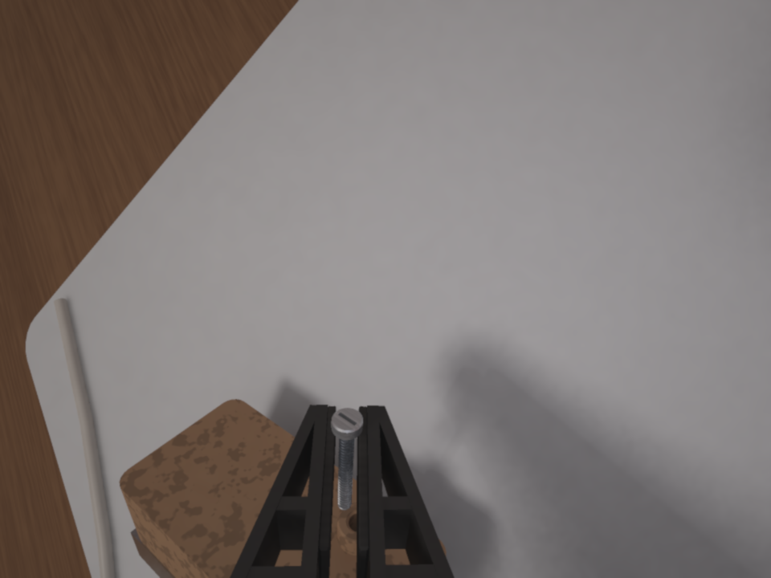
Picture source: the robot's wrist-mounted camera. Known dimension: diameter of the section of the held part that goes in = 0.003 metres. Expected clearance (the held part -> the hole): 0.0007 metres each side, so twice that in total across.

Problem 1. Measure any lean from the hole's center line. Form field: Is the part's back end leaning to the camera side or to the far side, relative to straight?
The back end leans 2.1° to the camera side.
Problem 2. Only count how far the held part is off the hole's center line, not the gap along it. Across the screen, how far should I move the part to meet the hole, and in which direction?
3.2 mm to the right
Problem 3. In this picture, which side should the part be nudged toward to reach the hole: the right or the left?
It should be nudged toward the right.
